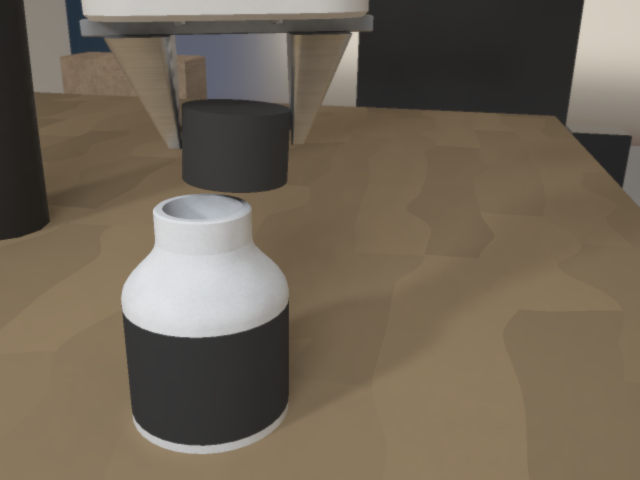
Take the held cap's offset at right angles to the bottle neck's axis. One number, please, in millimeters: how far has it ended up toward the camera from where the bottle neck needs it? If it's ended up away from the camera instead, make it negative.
-13.5 mm
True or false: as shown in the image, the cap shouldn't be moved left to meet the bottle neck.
False
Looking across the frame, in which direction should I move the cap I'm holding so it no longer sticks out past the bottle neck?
To the left.
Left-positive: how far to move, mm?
13.6 mm
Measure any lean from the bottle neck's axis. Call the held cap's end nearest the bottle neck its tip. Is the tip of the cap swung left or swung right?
It's swung left.
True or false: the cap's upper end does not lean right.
false
